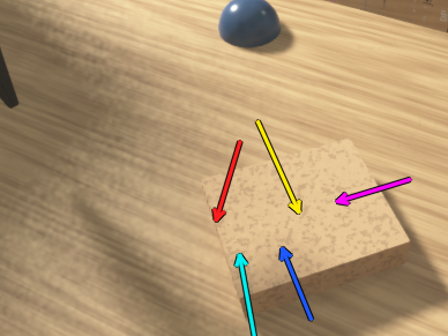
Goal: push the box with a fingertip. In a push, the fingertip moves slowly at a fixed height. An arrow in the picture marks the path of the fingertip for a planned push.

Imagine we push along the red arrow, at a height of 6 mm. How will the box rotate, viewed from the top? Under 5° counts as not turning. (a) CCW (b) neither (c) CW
a

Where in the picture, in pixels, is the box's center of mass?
(301, 220)

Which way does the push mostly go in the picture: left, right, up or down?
down

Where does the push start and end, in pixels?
From (239, 141) to (216, 219)
